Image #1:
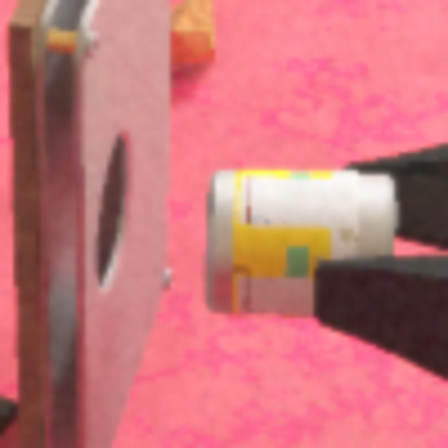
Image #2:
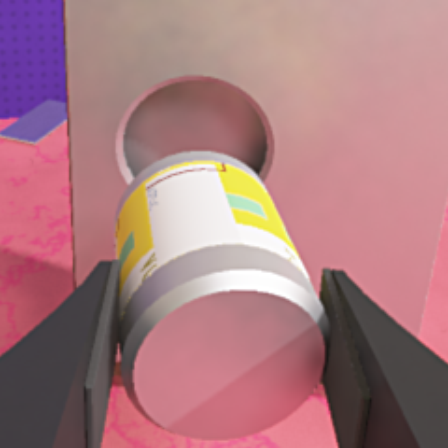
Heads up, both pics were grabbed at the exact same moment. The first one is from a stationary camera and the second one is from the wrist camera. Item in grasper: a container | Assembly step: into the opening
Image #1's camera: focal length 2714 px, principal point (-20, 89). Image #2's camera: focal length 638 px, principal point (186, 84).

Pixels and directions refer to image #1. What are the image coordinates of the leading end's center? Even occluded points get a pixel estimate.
(207, 241)

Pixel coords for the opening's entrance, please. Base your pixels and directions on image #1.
(115, 211)

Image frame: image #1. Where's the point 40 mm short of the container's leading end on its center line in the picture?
(366, 246)

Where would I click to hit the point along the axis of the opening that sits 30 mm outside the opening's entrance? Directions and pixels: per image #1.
(231, 226)

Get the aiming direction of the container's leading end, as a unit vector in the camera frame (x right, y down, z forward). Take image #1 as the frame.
[-0.99, -0.03, 0.11]

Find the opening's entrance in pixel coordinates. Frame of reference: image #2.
(194, 149)

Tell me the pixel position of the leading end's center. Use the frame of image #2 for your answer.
(192, 217)

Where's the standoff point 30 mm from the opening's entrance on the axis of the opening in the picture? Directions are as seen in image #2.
(193, 211)

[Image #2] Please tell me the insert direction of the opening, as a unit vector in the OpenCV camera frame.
[0.02, -0.36, 0.93]

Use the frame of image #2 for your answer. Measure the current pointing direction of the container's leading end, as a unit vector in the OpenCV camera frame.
[-0.13, -0.36, 0.93]

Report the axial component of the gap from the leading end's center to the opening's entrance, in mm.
24 mm

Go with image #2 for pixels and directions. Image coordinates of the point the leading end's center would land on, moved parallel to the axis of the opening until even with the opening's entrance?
(193, 168)

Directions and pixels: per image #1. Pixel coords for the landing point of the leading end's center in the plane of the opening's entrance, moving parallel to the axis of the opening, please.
(115, 229)

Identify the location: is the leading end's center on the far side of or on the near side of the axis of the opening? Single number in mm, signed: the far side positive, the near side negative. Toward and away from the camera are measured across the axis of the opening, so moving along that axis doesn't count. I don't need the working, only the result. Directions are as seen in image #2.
6

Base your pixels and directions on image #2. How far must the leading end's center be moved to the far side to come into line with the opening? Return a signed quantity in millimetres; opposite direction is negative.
-6

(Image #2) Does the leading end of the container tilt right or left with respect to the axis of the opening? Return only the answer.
Left

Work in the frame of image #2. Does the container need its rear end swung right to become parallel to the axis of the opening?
No
